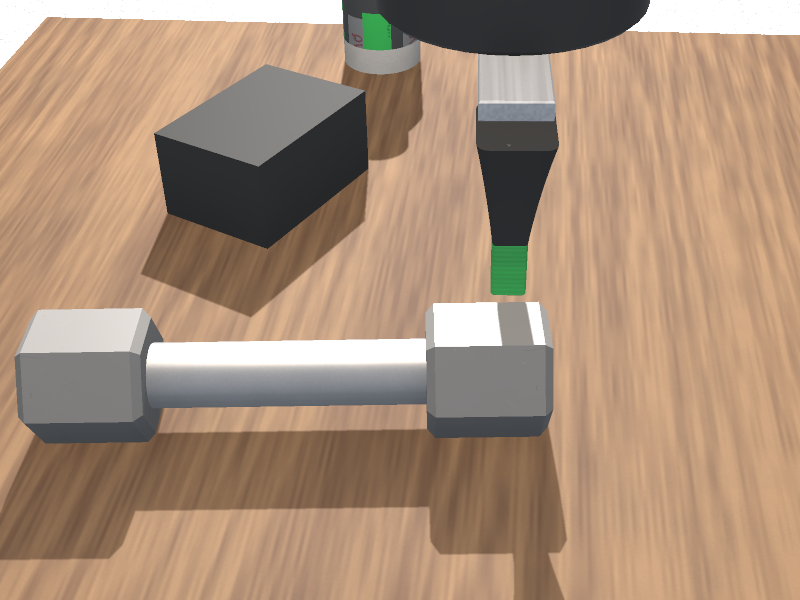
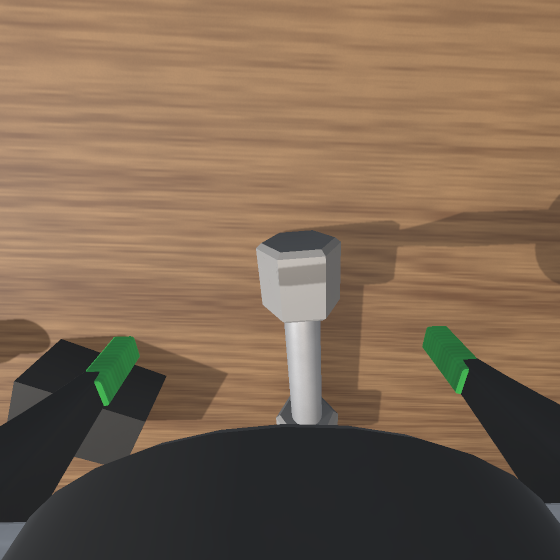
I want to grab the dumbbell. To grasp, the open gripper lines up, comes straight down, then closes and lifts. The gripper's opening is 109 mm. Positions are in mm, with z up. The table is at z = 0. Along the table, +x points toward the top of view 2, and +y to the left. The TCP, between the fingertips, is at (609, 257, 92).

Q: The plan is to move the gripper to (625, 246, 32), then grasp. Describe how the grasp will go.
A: It slips out of the fingers as they lift.

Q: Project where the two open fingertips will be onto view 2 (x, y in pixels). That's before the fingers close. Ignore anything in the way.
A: (198, 252) and (396, 246)
